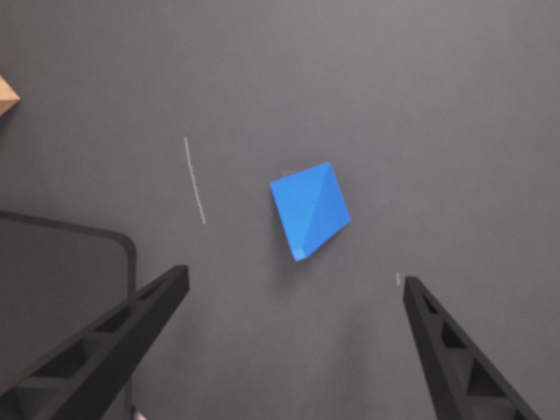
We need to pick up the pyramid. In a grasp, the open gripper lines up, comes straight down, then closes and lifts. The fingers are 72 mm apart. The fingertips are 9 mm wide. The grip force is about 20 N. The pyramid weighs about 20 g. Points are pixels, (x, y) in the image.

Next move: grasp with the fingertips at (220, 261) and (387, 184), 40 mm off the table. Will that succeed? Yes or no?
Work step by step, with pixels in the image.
Way in: clear.
The fingers overlap it by 26 mm from their tips.
Width at the pads: 14 mm
Once gripped, the pads press on it about 10° from head-on.
Weight: about 20 g
Center of mass: (308, 213), 3 mm horizontally from the middle of where it's gripped
The pads can hold that.
Answer: Yes
